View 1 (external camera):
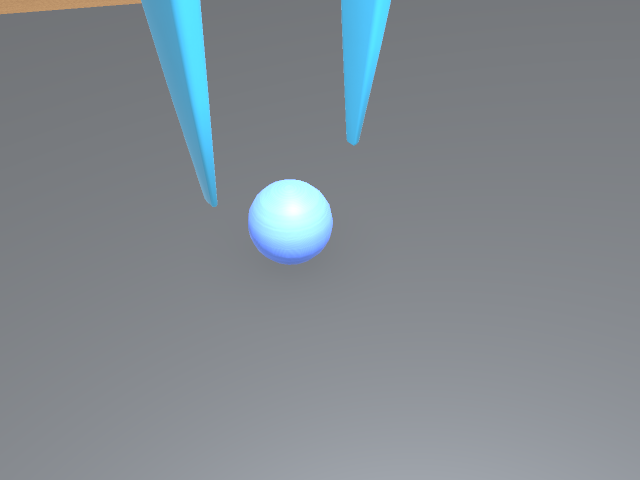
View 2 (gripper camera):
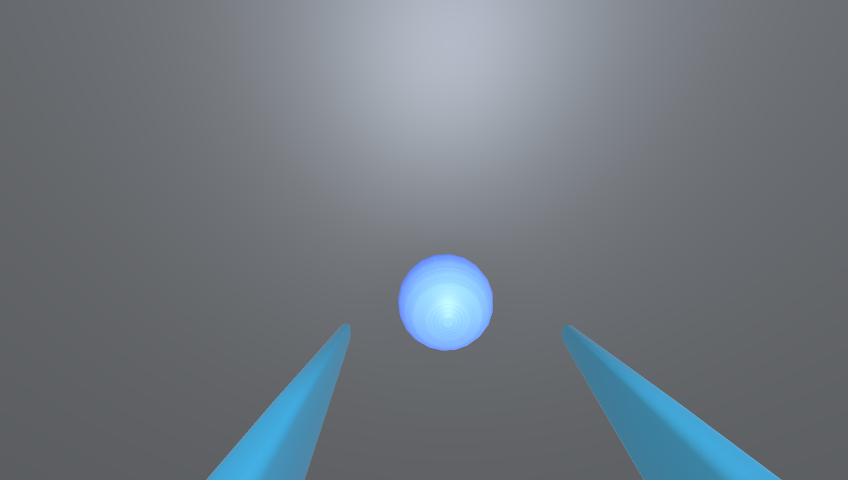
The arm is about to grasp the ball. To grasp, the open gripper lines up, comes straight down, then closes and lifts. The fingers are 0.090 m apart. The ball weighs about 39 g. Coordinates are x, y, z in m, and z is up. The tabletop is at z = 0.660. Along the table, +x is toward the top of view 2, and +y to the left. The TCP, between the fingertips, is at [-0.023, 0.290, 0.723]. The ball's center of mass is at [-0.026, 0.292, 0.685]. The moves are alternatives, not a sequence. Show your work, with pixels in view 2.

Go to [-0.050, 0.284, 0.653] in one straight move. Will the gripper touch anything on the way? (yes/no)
Path of the gripper's tip: [456, 331] to [454, 317]
Height above the table: 0.063 m to -0.007 m
After 0.068 m, a finger hits the table at [529, 314].
Answer: yes

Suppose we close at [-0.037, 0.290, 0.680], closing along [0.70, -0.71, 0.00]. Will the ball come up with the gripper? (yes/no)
Open fingertips: [392, 368] and [511, 262]
Their height above the table: 0.020 m
Way in: clear.
The fingers overlap it by 0.029 m from their tips.
Width at the pads: 0.047 m
Once gripped, the pads press on it about 20° from head-on.
Weight: about 39 g
Center of mass: [445, 301], 0.010 m horizontally from the middle of where it's gripped
The pads can hold that.
Answer: yes

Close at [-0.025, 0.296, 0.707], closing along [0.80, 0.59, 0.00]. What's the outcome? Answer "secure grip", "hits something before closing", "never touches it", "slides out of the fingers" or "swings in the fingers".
Open fingertips: [382, 244] and [494, 387]
Their height above the table: 0.047 m
Way in: clear.
The fingers overlap it by 0.002 m from their tips.
They meet a corner or a slope.
That's too steep for friction to hold.
Answer: slides out of the fingers

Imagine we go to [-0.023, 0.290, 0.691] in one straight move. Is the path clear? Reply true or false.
Path of the gripper's tip: [456, 331] to [451, 301]
Height above the table: 0.063 m to 0.031 m
Nothing is in the way.
Answer: true

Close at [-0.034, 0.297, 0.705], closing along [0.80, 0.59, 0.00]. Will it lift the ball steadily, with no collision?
Open fingertips: [380, 262] and [490, 400]
Their height above the table: 0.045 m
Way in: clear.
The fingers overlap it by 0.004 m from their tips.
They meet a corner or a slope.
That's too steep for friction to hold.
Answer: No.

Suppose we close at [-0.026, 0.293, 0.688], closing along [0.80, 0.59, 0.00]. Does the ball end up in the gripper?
Open fingertips: [392, 235] and [493, 365]
Their height above the table: 0.028 m
Way in: clear.
The fingers overlap it by 0.022 m from their tips.
Width at the pads: 0.048 m
Once gripped, the pads press on it about 10° from head-on.
Weight: about 39 g
Center of mass: [445, 301], 0.001 m horizontally from the middle of where it's gripped
The pads can hold that.
Answer: Yes

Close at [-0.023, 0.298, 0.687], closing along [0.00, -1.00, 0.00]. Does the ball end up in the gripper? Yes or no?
Open fingertips: [348, 296] and [520, 297]
Their height above the table: 0.027 m
Way in: clear.
The fingers overlap it by 0.023 m from their tips.
Width at the pads: 0.049 m
Once gripped, the pads press on it about 10° from head-on.
Weight: about 39 g
Center of mass: [445, 301], 0.003 m horizontally from the middle of where it's gripped
The pads can hold that.
Answer: Yes

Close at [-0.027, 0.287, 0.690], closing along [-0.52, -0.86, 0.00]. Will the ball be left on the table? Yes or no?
Open fingertips: [381, 263] and [528, 348]
Their height above the table: 0.030 m
Way in: clear.
The fingers overlap it by 0.020 m from their tips.
Width at the pads: 0.048 m
Once gripped, the pads press on it about 10° from head-on.
Weight: about 39 g
Center of mass: [445, 301], 0.002 m horizontally from the middle of where it's gripped
The pads can hold that.
Answer: No
